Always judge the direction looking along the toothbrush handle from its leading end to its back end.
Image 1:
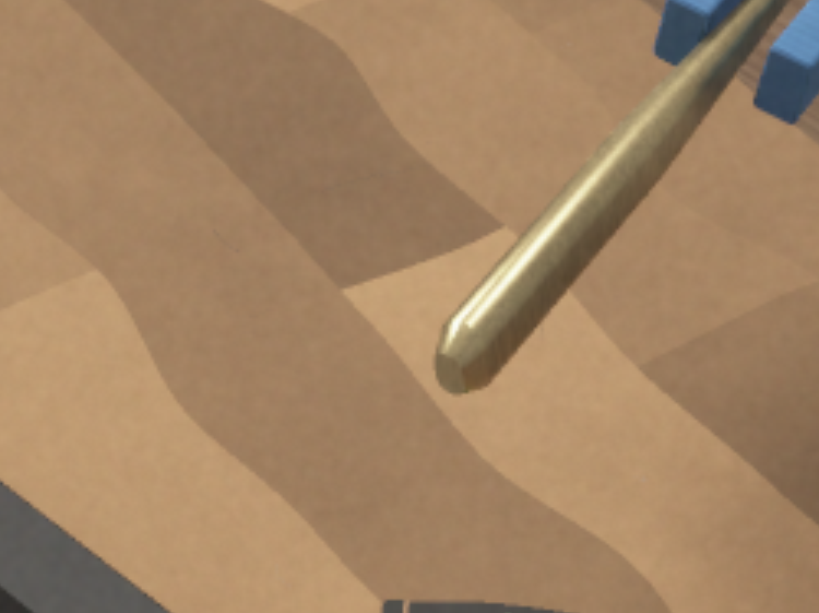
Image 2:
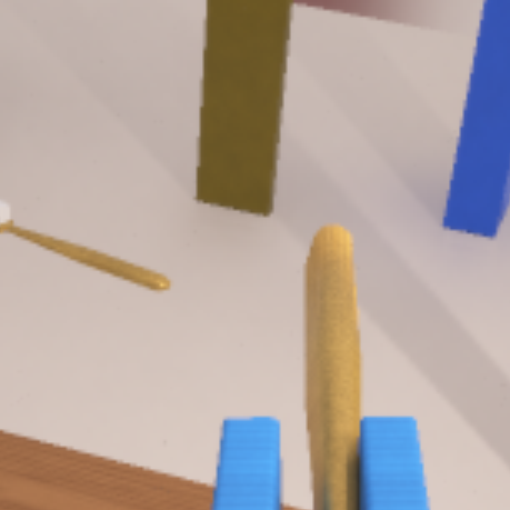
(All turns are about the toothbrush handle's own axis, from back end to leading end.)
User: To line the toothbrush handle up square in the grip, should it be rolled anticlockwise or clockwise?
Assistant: clockwise
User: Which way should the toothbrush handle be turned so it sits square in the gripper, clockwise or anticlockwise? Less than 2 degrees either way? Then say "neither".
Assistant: clockwise
